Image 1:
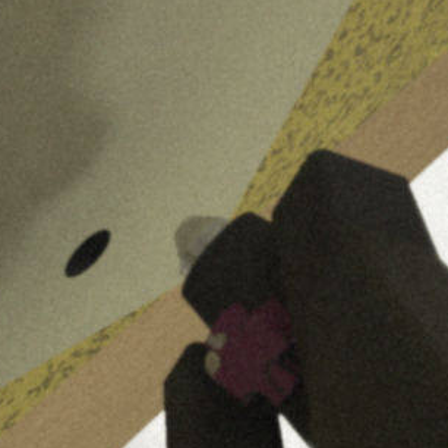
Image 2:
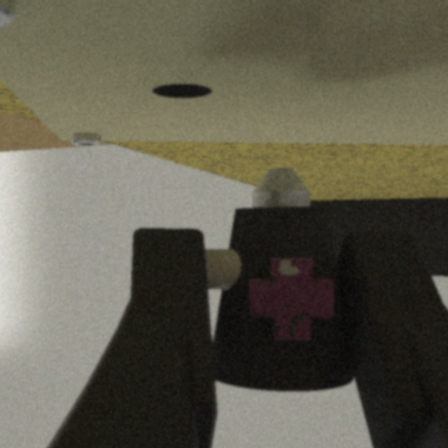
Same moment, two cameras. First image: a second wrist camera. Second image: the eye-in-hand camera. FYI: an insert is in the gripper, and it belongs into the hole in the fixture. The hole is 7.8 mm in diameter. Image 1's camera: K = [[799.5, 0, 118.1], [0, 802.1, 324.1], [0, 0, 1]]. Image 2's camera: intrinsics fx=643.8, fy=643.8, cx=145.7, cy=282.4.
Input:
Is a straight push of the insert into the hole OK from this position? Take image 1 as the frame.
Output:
Not yet. Swing the insert's tail end 2° toward the bottom of the picture, pivoting on its tip. Shift the insert 10 mm toward the bottom of the picture and 9 mm to the far side. Then slide it straight in.
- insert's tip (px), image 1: (183,227)
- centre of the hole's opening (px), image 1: (88,253)
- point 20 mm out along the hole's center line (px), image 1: (203,364)
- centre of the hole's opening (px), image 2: (182,91)
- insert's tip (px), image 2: (280,168)
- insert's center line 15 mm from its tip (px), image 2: (279,284)
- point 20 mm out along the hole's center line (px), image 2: (178,246)
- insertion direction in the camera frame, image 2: [0.02, -1.00, -0.05]
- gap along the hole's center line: 10 mm
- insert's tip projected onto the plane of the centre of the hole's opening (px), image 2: (283,92)
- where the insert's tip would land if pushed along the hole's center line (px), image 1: (122,172)
